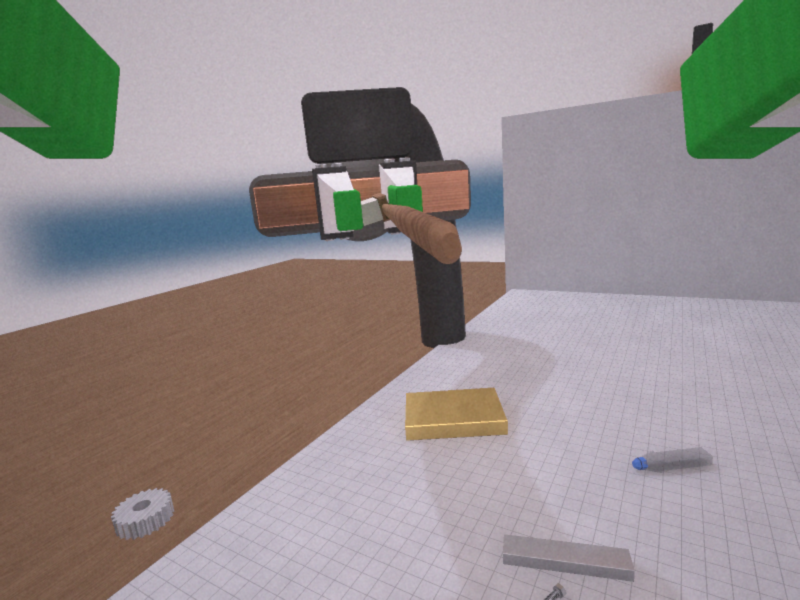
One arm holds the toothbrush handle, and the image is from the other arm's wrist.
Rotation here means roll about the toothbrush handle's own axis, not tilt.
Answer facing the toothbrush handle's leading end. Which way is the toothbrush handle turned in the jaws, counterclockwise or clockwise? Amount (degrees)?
12.6 degrees counterclockwise
